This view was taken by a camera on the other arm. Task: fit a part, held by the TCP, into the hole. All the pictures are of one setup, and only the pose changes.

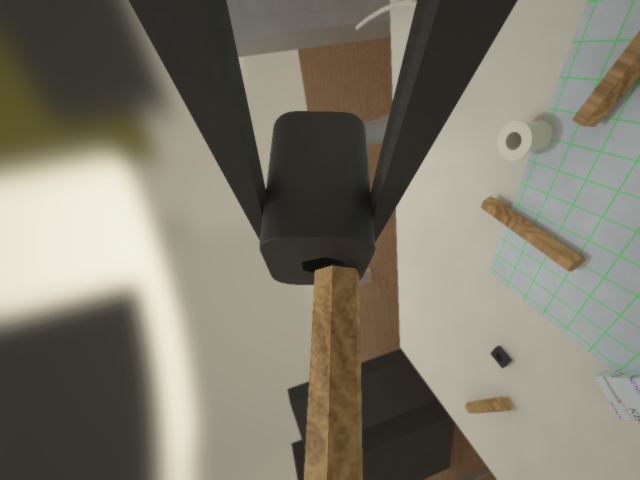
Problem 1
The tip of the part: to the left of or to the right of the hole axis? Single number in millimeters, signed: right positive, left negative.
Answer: +4.1

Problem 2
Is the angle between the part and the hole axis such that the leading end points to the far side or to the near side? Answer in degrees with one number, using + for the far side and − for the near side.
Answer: -1.5

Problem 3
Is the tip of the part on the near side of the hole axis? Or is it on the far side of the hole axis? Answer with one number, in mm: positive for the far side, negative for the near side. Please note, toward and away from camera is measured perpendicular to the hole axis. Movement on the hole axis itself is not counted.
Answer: +2.4

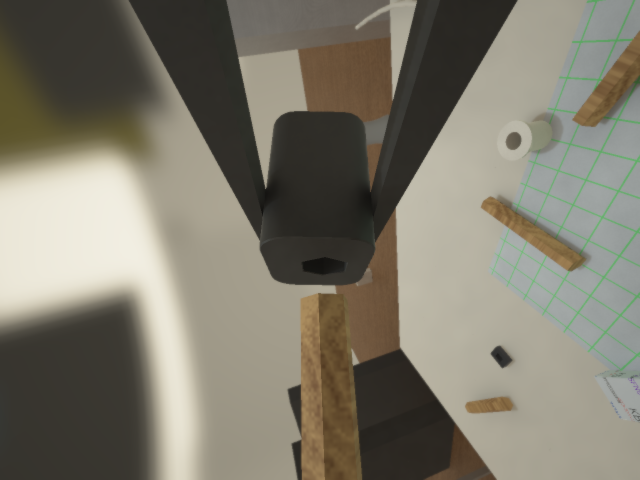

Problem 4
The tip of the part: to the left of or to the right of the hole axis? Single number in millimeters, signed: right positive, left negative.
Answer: +0.1

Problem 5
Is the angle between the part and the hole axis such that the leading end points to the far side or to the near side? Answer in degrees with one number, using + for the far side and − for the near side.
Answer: -0.4

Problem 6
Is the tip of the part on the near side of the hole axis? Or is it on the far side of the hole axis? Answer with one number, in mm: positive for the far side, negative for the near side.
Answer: +1.8

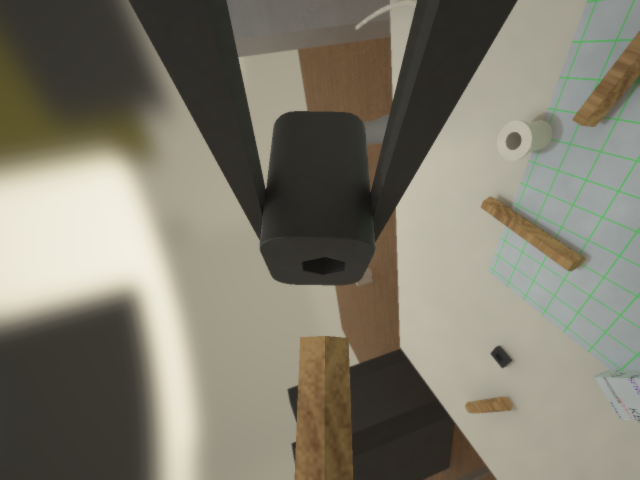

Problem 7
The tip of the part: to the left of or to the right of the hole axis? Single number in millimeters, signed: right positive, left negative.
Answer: 0.0

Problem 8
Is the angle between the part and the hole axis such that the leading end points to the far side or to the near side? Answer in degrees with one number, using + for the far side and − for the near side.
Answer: 0.0

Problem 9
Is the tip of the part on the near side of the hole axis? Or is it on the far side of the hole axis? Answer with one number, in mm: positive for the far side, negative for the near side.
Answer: 0.0

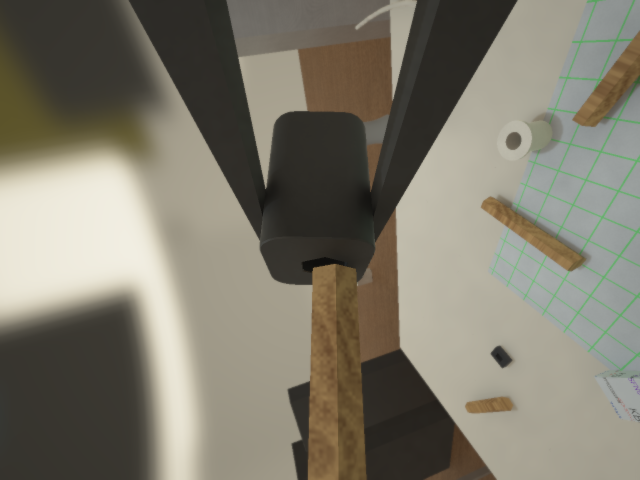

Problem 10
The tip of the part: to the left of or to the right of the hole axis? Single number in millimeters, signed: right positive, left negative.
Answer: +2.8

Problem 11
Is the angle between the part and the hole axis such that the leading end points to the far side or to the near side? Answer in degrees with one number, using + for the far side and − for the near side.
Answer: 0.0

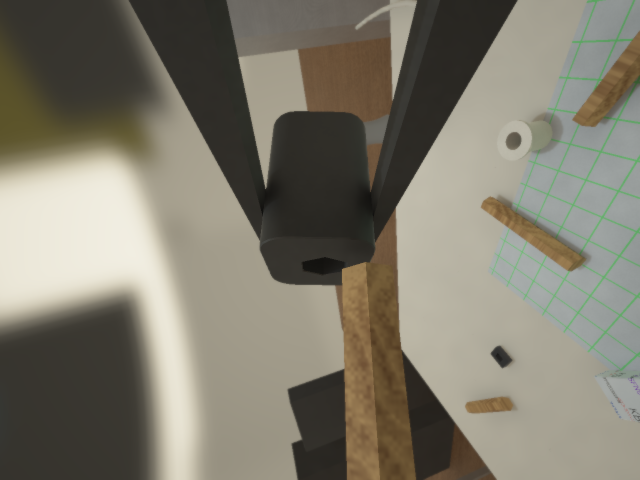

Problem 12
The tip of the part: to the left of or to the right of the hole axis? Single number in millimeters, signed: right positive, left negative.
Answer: +12.2

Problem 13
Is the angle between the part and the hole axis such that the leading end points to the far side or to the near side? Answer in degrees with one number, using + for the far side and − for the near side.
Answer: 0.0

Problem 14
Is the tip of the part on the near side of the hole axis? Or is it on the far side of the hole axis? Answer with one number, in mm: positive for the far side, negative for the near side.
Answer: -8.7

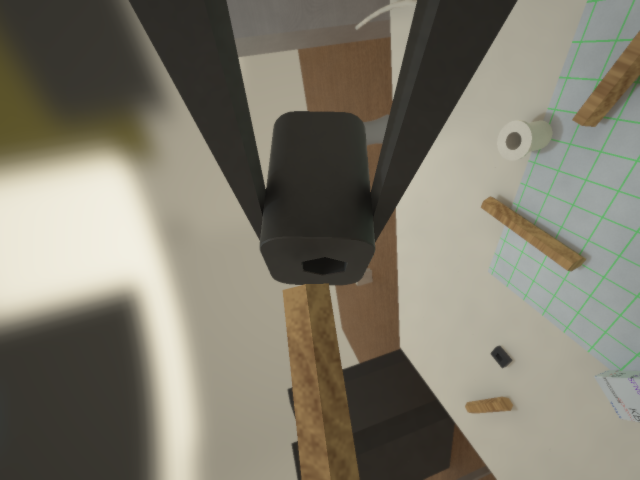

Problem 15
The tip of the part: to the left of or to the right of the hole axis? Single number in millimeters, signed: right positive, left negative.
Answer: -5.3

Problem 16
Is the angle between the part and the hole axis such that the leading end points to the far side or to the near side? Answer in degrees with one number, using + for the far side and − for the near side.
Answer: -6.3

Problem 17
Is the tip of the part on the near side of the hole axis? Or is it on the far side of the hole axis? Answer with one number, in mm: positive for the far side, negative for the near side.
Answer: -3.0

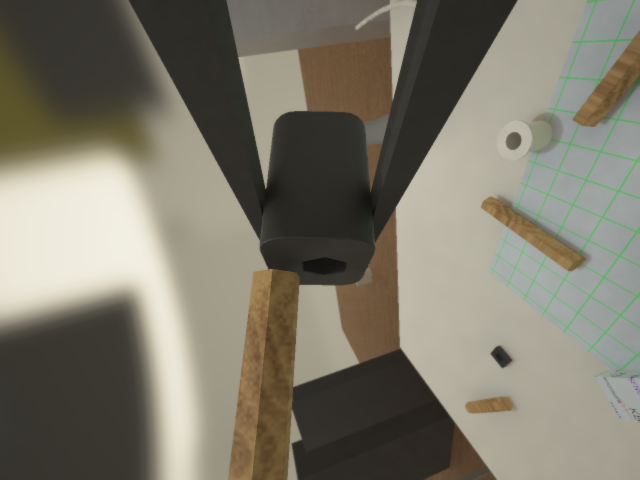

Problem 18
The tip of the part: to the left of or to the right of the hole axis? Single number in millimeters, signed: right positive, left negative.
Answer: -14.1

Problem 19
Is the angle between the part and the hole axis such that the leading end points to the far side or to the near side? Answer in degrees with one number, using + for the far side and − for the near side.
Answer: -5.2

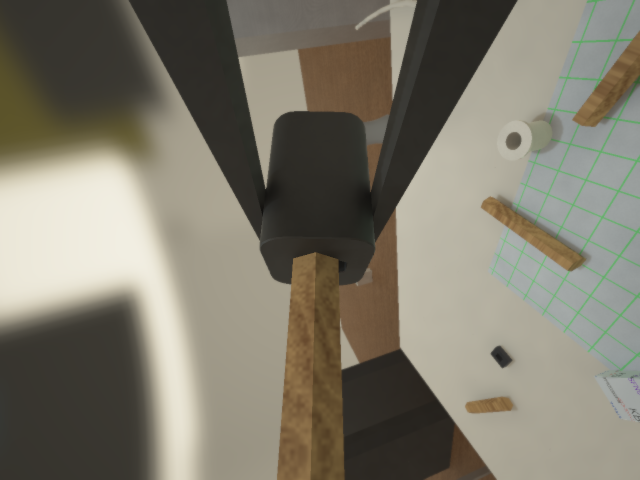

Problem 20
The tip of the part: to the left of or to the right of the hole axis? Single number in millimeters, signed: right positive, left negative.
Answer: -2.6

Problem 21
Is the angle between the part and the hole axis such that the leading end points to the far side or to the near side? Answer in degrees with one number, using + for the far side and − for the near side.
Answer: +6.8

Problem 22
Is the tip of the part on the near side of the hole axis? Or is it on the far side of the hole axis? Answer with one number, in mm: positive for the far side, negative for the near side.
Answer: -4.2
